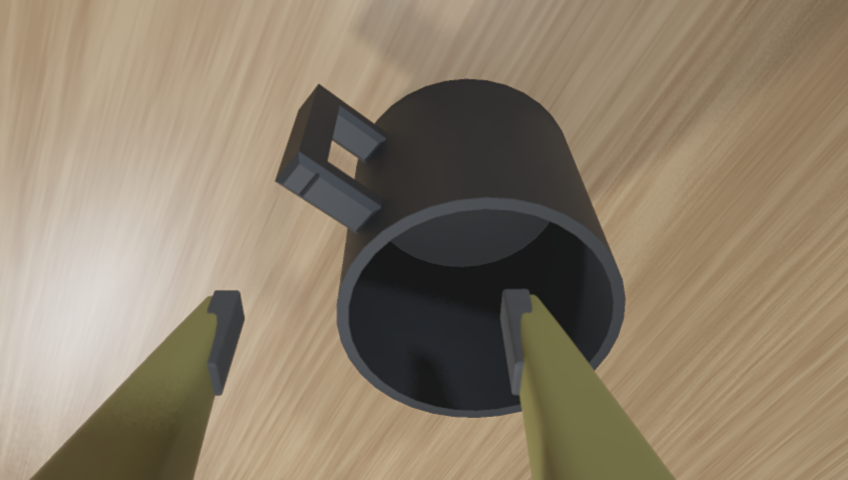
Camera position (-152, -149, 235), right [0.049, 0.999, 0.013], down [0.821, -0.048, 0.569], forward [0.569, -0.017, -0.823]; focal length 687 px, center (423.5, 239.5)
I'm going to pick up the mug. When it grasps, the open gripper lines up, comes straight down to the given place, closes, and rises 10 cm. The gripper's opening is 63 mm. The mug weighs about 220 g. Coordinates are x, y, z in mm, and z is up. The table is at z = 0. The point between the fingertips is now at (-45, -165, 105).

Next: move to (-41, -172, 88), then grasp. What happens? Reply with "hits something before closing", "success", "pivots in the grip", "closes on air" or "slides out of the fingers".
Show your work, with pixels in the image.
Open fingertips: (234, 275) and (470, 275)
Their height above the table: 88 mm
Way in: clear.
Between the pads: nothing. They close 6 mm short of it.
Answer: closes on air

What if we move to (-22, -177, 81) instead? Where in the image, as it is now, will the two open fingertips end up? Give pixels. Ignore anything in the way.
(235, 310) and (451, 310)

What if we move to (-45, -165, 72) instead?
(267, 228) and (488, 228)
